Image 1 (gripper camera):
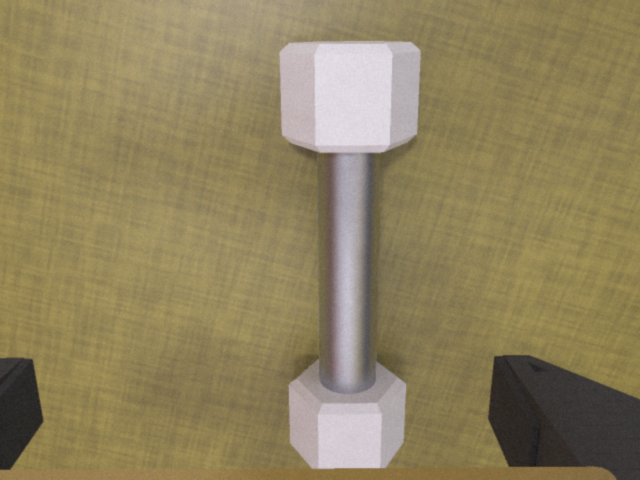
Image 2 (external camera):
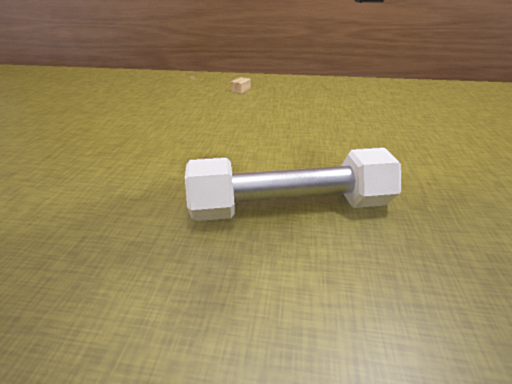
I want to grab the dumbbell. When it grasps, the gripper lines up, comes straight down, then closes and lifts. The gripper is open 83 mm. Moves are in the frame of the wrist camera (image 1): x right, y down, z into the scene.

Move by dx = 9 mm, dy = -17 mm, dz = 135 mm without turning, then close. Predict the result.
It's held firmly, and lifts cleanly.
